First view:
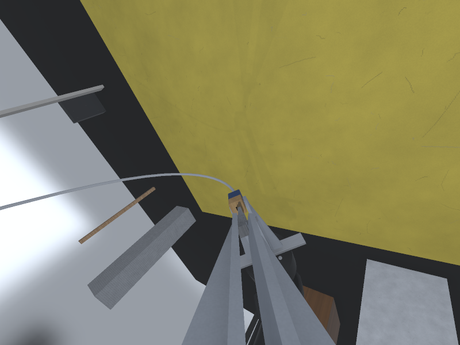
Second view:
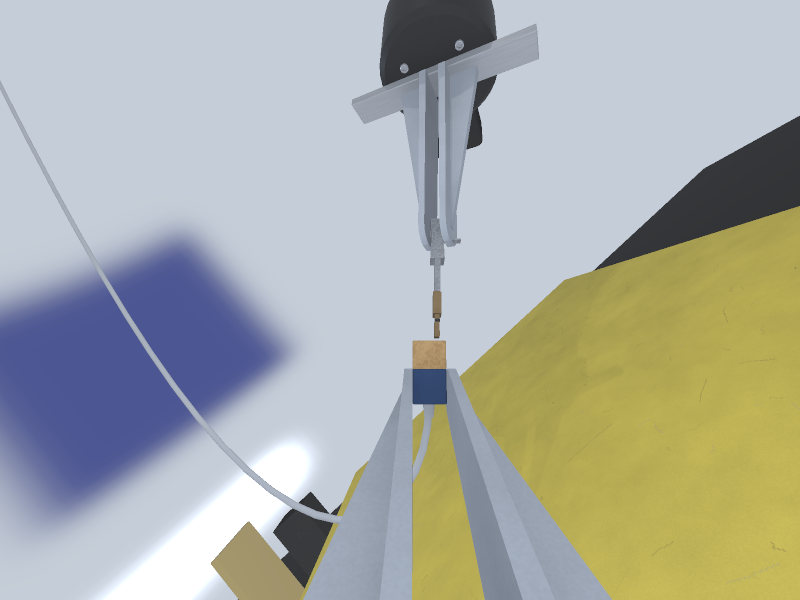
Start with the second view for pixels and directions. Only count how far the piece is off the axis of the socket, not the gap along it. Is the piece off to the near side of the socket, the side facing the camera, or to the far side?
far
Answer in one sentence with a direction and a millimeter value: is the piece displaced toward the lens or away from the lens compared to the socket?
It is displaced 5.2 mm away from the lens.
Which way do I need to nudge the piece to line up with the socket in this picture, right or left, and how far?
Left, 3.6 mm
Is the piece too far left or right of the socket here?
right
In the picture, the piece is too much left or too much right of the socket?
Too much right
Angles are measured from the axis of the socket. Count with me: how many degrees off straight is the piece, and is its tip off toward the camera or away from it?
12 degrees, toward the camera.
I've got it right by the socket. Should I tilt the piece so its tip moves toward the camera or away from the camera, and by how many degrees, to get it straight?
Tip away from the camera, 12°
